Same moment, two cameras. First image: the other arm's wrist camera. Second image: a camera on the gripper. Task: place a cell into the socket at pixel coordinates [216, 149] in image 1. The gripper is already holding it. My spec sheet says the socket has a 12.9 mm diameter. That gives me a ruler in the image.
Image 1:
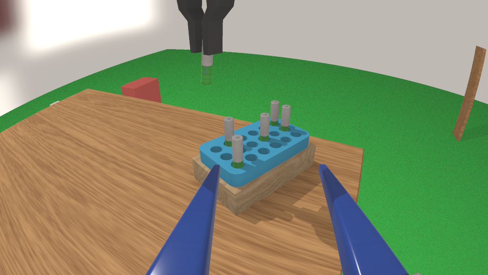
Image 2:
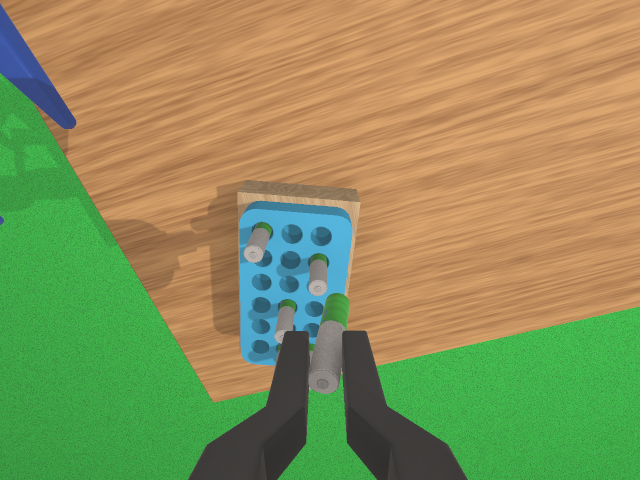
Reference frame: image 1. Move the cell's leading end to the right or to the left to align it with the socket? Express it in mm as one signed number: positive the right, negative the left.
5
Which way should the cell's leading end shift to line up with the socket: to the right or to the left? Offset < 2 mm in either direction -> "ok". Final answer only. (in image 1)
Right
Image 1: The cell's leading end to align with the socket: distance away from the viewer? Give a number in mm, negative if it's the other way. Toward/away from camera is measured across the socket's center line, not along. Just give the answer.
-5
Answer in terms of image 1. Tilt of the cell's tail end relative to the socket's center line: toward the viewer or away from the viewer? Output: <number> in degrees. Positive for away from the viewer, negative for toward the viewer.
-7
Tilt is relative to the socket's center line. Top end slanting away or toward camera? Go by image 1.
toward
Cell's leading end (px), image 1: [206, 83]
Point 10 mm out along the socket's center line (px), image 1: [215, 141]
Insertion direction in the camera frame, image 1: [0.01, 0.86, 0.50]
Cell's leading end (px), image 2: [337, 302]
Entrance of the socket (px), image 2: [320, 236]
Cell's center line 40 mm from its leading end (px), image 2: [324, 372]
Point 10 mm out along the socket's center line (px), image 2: [320, 243]
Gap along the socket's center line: 72 mm
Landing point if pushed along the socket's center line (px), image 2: [333, 235]
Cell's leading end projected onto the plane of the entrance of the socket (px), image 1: [211, 146]
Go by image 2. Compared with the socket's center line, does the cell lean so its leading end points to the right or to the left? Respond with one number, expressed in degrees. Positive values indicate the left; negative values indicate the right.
-8
